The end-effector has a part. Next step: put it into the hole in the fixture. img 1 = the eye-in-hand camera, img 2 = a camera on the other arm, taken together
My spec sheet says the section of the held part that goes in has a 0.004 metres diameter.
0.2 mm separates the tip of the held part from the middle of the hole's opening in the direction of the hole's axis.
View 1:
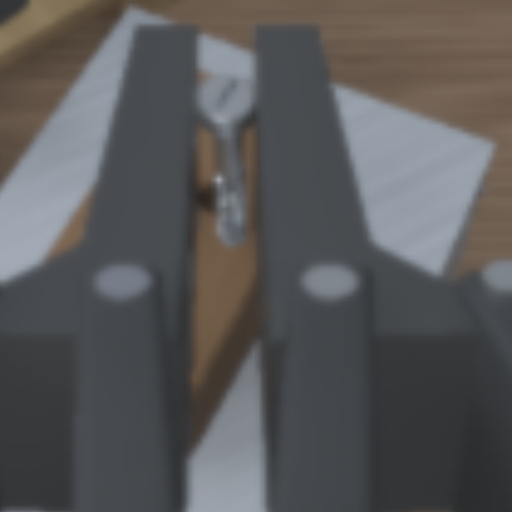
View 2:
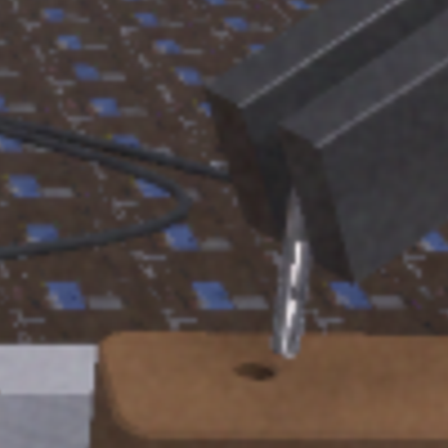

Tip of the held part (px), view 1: (233, 235)
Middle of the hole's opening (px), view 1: (217, 195)
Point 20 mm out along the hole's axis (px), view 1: (216, 115)
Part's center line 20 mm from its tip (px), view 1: (229, 152)
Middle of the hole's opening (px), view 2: (254, 368)
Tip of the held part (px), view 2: (284, 349)
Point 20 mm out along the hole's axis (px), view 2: (273, 225)
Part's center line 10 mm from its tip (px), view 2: (293, 282)
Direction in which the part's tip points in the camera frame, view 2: [-0.12, 0.87, 0.48]
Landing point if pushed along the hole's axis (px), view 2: (284, 351)
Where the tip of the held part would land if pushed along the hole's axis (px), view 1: (233, 236)

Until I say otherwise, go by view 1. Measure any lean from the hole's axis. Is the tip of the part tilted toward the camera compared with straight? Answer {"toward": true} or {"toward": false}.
{"toward": true}

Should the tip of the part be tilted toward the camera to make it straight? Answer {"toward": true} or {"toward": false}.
{"toward": false}

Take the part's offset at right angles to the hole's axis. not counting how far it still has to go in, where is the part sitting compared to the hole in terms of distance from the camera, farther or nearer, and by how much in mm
nearer, 7 mm

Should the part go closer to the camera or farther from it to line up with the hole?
Farther

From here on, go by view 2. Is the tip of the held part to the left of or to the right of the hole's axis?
Right
